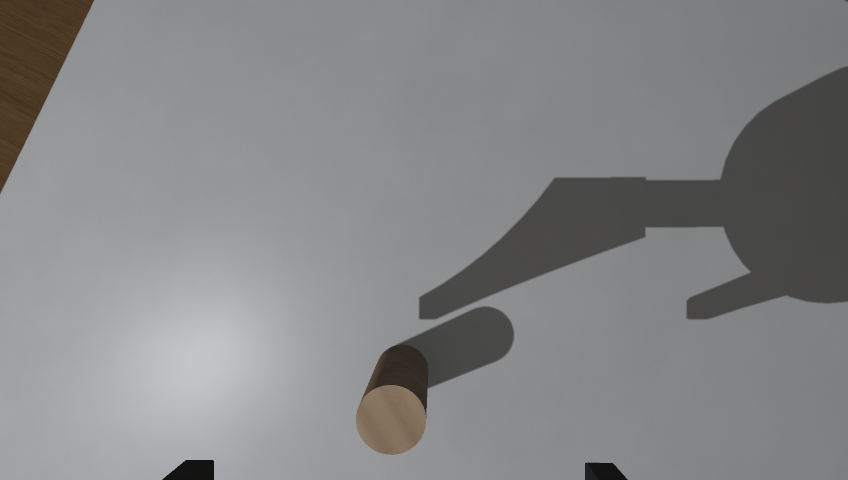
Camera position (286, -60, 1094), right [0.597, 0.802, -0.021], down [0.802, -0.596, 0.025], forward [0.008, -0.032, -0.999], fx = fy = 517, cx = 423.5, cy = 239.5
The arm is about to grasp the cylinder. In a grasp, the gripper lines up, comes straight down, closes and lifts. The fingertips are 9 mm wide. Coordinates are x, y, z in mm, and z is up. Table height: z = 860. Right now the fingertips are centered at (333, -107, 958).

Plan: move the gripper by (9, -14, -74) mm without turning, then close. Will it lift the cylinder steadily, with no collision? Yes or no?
No

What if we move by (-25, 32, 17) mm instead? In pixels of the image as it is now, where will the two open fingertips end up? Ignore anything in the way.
(226, 341) and (655, 341)

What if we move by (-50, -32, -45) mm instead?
(113, 351) and (390, 352)

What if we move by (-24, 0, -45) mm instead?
(227, 359) and (507, 360)

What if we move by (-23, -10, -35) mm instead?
(196, 386) and (490, 387)

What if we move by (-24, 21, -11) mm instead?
(239, 345) and (583, 346)

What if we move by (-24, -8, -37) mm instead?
(200, 378) and (491, 379)

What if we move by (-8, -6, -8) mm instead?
(192, 450) and (542, 452)

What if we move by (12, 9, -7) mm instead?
(275, 475) and (629, 478)
